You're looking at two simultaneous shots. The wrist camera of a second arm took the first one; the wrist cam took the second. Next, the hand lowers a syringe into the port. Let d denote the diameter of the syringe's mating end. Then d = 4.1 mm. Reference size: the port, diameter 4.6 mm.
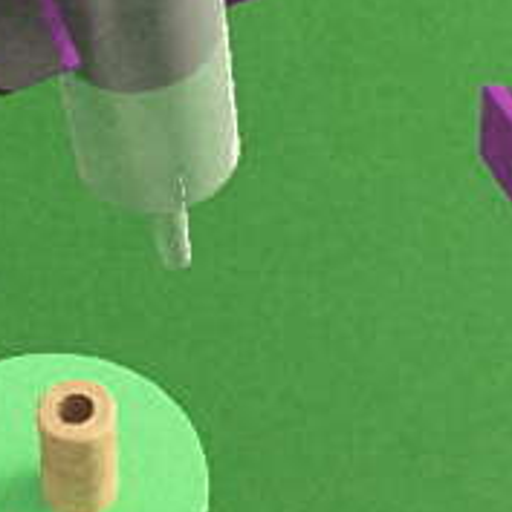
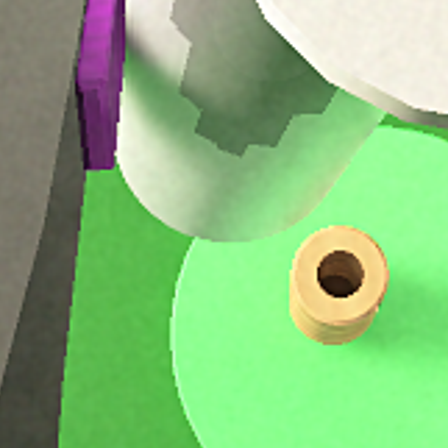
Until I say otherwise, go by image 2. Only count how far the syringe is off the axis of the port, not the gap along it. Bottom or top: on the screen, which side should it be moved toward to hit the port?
bottom
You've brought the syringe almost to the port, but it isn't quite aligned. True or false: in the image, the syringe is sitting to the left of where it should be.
True
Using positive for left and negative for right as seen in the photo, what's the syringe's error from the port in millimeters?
+12 mm
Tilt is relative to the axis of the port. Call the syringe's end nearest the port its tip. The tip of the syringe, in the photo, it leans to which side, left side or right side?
left
